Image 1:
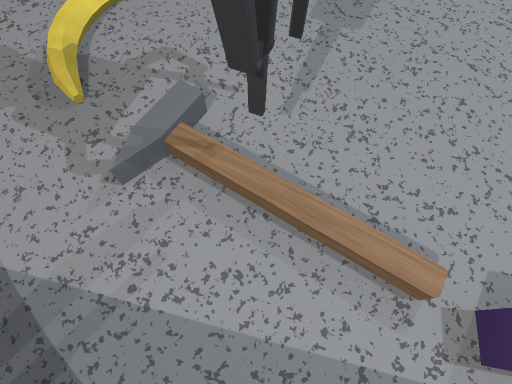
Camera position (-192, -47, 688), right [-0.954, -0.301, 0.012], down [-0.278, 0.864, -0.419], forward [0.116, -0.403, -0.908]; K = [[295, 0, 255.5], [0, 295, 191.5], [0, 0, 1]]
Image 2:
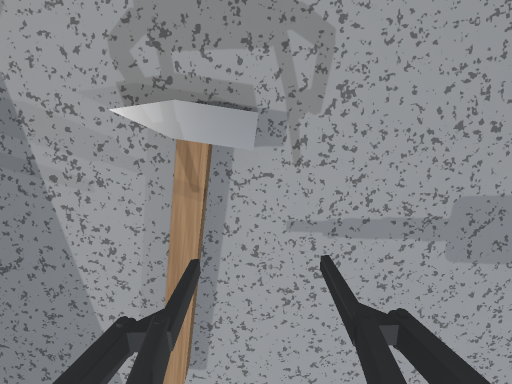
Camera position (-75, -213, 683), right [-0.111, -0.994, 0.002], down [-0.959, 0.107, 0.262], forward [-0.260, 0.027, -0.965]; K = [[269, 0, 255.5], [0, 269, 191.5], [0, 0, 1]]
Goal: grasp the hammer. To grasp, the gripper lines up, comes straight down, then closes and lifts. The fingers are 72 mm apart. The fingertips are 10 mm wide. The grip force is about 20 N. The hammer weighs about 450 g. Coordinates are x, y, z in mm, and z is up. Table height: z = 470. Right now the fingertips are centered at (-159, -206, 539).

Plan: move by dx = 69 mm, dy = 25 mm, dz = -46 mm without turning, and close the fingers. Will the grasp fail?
Yes.

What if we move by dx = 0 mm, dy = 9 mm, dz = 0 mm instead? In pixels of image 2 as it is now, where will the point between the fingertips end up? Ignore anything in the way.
(245, 265)

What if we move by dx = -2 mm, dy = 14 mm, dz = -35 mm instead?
(240, 243)
